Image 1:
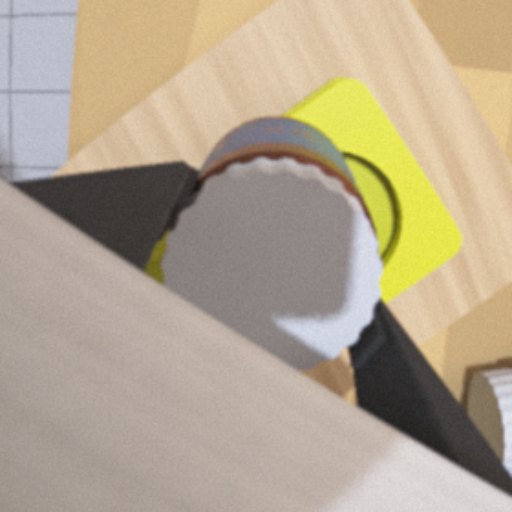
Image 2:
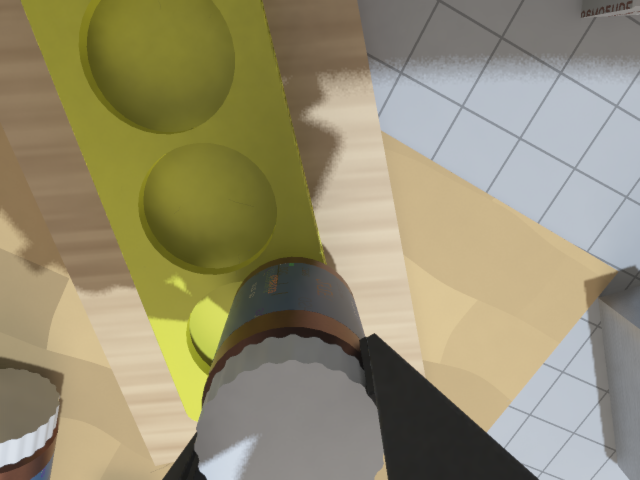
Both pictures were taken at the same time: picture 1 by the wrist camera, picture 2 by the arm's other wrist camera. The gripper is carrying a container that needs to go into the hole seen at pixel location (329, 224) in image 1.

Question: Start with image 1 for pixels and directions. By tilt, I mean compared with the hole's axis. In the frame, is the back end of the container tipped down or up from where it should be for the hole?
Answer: down
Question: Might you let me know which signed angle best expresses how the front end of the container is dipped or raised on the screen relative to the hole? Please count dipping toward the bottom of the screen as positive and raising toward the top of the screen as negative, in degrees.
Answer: -2°
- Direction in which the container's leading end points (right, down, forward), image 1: [0.04, -0.34, 0.94]
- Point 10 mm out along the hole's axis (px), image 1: (334, 232)
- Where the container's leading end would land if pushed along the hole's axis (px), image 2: (294, 310)
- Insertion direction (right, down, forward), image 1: [-0.02, -0.31, 0.95]
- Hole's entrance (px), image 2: (248, 337)
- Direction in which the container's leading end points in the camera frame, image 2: [-0.04, -0.27, 0.96]
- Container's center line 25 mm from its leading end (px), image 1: (274, 212)
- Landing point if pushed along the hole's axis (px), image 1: (275, 187)
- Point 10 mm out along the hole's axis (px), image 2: (246, 352)
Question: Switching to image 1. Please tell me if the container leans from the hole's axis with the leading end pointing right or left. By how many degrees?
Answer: 4 degrees right
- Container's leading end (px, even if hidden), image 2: (294, 314)
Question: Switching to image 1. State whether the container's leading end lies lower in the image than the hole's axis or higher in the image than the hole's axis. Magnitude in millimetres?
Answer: 11.9 mm higher
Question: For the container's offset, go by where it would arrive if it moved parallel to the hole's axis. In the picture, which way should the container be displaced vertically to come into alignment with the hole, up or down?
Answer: Down
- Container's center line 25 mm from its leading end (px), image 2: (293, 345)
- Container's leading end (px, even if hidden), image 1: (275, 189)
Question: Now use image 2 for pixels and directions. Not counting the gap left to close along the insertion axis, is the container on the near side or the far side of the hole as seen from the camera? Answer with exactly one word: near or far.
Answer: near
